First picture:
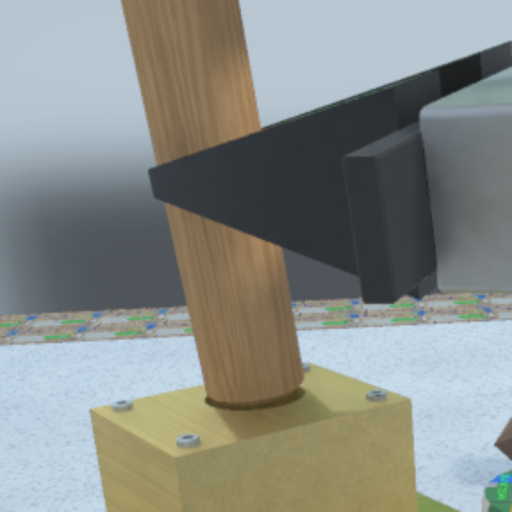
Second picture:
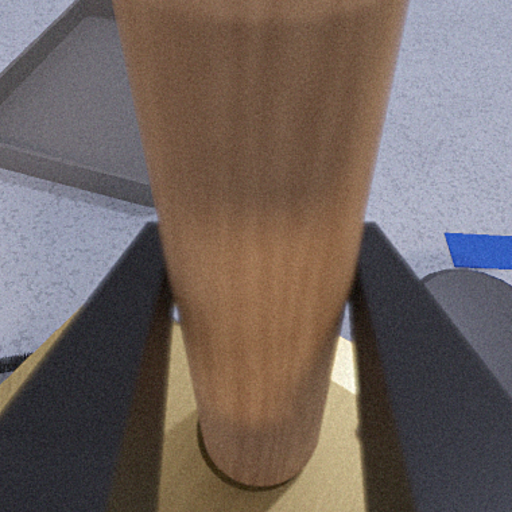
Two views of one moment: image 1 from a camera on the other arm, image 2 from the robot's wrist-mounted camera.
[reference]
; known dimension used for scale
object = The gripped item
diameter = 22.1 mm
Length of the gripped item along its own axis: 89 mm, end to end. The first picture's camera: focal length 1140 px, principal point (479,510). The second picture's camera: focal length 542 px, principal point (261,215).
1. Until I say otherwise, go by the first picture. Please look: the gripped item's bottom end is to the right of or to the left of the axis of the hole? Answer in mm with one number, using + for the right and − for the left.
0.5
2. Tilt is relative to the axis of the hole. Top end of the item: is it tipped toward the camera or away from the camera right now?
toward
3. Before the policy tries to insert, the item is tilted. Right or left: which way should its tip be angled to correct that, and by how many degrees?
Left, 5 degrees
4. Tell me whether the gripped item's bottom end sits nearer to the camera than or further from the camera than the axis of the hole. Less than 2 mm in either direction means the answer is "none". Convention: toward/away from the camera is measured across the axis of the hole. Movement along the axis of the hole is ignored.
none
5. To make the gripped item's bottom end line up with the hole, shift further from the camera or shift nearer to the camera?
nearer
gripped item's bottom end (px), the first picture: (256,389)
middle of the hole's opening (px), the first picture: (255,395)
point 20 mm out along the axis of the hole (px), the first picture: (245,308)
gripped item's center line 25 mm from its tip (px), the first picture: (235,281)
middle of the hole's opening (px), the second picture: (255,428)
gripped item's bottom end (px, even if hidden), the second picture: (261,426)
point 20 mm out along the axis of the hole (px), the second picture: (267,384)
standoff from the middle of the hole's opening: 1.2 mm
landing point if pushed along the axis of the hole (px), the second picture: (260,428)
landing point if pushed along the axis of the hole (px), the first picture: (257,394)
